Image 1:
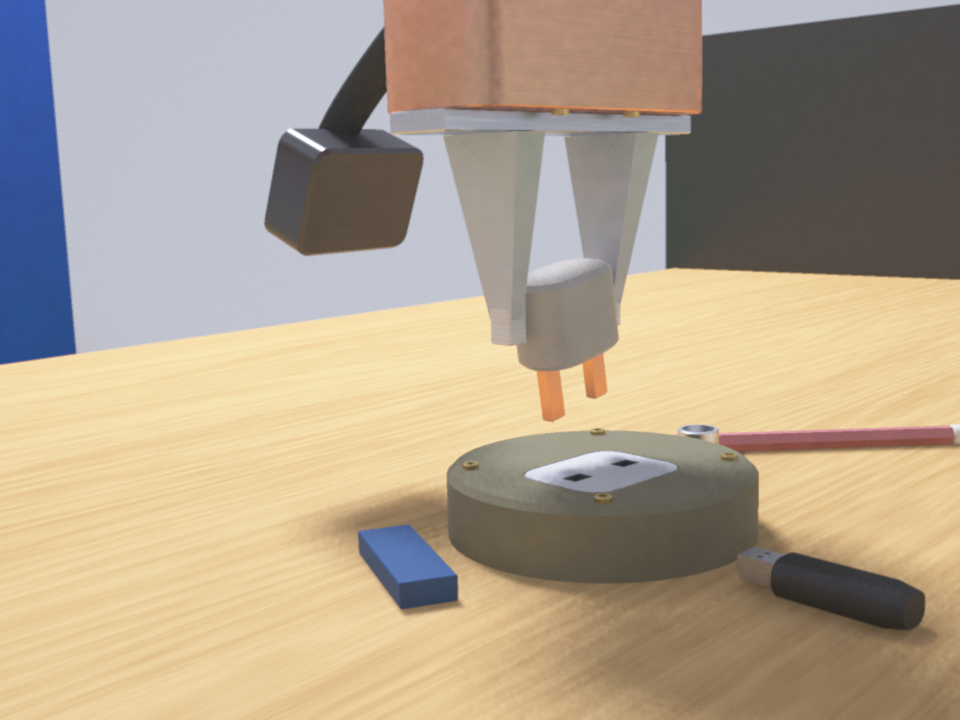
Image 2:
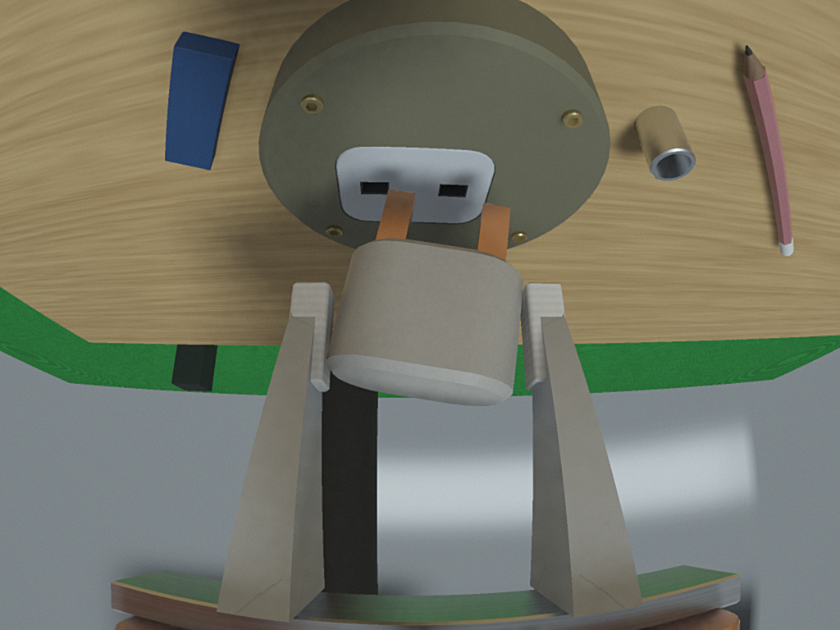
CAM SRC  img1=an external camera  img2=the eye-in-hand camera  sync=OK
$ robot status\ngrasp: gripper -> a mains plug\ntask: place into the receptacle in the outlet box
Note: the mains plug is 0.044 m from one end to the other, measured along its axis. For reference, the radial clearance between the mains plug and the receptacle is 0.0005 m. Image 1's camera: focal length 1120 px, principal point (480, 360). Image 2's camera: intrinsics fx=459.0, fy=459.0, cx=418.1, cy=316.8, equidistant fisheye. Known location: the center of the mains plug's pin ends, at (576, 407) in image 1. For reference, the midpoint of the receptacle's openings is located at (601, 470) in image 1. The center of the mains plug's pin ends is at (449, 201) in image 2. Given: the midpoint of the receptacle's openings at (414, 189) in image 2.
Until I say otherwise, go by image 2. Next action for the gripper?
Tilt the mains plug's rear end 9.7° right, pivoting on its tip. Twist it 2.9° clockwise, as seen from its rear end. Shift the mains plug 8.9 mm left and 15.9 mm away from the camera. Then slide it straight in.
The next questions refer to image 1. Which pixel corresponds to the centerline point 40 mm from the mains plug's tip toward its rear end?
(561, 285)
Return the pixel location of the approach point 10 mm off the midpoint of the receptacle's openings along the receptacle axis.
(601, 438)
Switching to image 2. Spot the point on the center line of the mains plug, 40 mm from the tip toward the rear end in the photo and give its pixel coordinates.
(420, 366)
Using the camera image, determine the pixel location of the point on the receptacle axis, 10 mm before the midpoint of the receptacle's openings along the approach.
(413, 218)
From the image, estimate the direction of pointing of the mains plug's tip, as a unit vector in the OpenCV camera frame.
[0.17, -0.92, 0.36]
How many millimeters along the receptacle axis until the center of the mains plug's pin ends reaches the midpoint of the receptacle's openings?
16.2 mm
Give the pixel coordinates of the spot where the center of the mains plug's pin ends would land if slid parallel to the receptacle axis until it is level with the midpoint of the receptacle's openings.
(446, 150)
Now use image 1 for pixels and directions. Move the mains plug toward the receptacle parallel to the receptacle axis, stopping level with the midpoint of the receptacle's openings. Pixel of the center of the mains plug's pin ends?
(576, 456)
